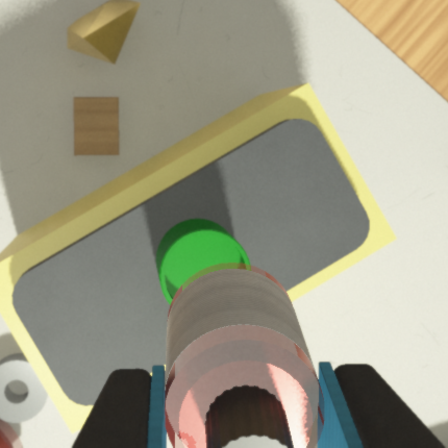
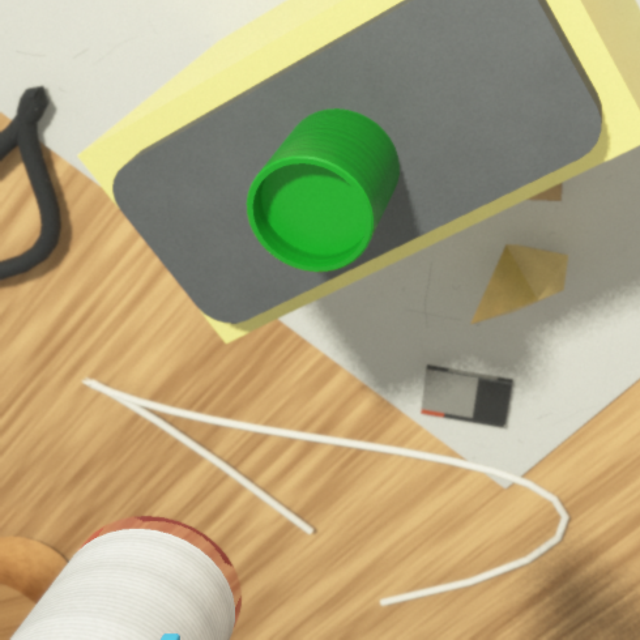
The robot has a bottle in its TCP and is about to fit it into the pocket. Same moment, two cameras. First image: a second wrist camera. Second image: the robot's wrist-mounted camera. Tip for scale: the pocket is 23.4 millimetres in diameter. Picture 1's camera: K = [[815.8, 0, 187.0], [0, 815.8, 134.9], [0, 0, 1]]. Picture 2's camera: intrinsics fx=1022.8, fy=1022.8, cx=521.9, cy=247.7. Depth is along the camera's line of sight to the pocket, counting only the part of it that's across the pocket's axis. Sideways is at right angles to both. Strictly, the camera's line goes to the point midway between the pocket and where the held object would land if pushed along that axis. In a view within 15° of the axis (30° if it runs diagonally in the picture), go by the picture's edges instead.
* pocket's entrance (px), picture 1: (205, 275)
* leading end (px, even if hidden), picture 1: (230, 318)
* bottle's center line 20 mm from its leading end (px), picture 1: (238, 374)
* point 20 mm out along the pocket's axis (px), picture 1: (213, 289)
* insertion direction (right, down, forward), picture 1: [-0.08, -0.01, 1.00]
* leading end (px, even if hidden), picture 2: (161, 581)
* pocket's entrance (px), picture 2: (309, 216)
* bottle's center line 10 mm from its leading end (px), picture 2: (132, 631)
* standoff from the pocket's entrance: 0.0897 m
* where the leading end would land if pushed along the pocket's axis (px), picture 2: (335, 256)
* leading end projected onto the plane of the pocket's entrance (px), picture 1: (189, 244)

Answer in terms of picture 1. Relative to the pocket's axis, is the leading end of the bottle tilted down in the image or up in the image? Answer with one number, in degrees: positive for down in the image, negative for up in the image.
-11

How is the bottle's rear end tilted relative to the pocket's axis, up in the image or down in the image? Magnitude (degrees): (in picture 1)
11 degrees down

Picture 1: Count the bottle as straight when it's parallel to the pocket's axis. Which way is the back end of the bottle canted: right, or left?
It's canted left.

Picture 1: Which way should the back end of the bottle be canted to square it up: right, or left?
It should be canted right.

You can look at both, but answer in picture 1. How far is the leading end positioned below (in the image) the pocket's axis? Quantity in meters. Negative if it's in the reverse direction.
-0.0089

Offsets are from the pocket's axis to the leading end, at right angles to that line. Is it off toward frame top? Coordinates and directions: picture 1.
Yes

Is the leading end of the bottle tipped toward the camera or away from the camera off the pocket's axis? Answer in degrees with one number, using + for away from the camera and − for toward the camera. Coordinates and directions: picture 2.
11

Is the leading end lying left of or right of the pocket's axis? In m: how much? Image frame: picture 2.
0.0086 m right

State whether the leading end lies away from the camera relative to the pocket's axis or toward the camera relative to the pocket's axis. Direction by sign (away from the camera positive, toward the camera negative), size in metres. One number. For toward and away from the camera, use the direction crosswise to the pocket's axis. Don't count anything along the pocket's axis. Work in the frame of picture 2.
0.0052

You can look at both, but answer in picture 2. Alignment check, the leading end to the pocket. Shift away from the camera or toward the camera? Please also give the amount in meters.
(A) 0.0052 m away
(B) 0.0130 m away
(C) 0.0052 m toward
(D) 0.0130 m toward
C
